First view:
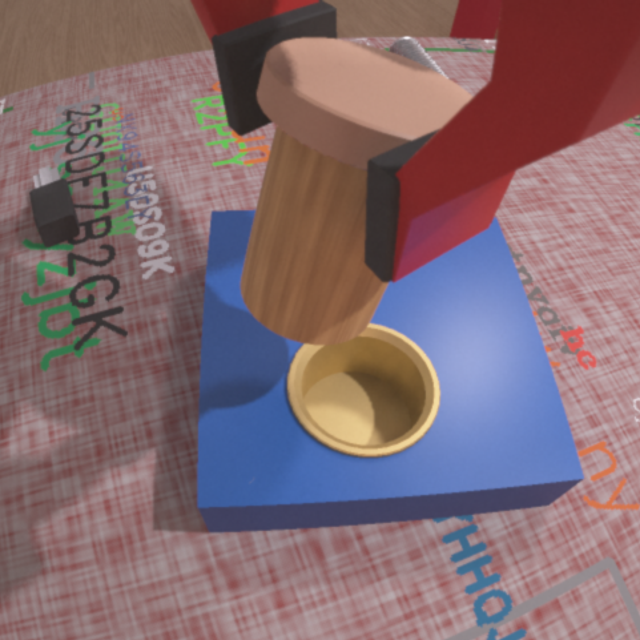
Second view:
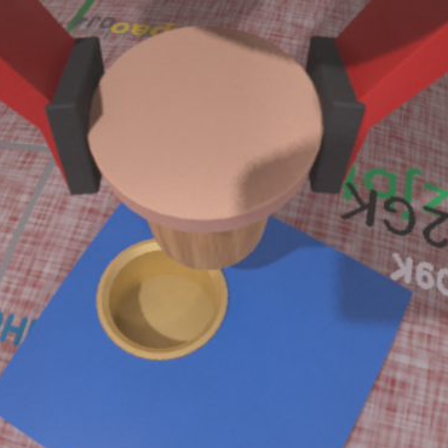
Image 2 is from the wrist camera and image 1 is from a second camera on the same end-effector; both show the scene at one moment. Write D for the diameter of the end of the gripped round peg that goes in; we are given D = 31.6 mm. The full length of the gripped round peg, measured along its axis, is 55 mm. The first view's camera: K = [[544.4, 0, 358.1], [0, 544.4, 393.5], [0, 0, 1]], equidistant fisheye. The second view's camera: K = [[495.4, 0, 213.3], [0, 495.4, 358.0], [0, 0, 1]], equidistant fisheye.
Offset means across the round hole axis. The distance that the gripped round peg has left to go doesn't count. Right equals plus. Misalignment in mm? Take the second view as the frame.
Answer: 15.9 mm
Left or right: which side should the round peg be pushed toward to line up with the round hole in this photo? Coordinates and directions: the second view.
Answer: left
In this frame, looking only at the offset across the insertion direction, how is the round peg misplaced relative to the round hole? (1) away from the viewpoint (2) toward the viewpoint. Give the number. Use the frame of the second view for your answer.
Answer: 1
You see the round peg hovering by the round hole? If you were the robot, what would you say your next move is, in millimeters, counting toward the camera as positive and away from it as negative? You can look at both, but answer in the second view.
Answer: +9.8 mm
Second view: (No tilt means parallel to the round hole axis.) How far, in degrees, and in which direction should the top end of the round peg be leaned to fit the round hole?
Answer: 2° to the right
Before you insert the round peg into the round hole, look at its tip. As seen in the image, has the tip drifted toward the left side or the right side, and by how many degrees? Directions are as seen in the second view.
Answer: The right side, 2 degrees
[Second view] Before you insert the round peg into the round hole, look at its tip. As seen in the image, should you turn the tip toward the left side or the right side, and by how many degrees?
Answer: The left side, 2 degrees
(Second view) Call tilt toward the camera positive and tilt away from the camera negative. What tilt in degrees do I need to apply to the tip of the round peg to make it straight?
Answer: +12°
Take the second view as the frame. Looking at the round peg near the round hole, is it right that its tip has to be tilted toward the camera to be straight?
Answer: Yes
